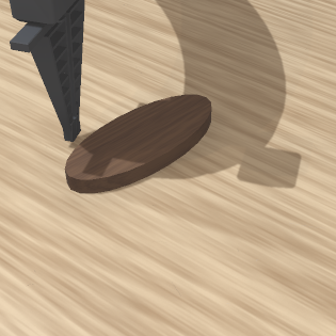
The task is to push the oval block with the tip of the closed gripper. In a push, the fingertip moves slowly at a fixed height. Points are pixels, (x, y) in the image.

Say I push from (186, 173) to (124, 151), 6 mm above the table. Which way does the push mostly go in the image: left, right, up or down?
left

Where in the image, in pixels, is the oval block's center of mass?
(142, 140)

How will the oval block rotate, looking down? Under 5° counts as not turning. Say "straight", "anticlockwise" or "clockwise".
clockwise
